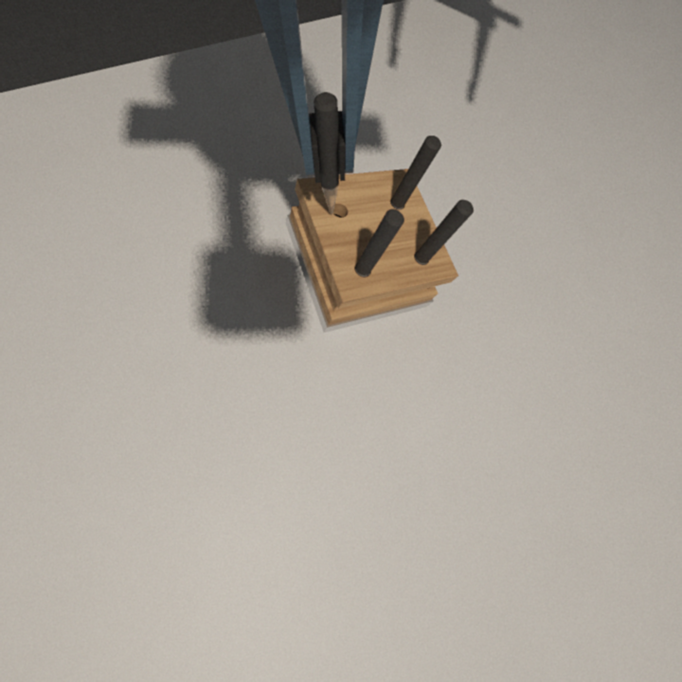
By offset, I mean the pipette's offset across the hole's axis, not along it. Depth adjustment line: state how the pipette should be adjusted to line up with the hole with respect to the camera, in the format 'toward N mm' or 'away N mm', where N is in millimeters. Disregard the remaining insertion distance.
away 4.4 mm

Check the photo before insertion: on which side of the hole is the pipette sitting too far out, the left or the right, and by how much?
The left, 3.1 mm

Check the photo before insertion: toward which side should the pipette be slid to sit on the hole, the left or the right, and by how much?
The right, 3.1 mm

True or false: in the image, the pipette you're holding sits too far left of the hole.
True

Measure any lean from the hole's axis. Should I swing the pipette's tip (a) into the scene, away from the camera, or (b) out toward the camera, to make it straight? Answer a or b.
b

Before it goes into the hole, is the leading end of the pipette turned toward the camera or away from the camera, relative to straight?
away

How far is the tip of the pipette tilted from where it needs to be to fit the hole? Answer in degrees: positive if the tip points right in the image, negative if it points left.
+13°

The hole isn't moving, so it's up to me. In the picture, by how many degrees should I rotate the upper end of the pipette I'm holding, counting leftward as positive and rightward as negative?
-13°

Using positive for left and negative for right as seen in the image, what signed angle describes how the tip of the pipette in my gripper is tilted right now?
-13°
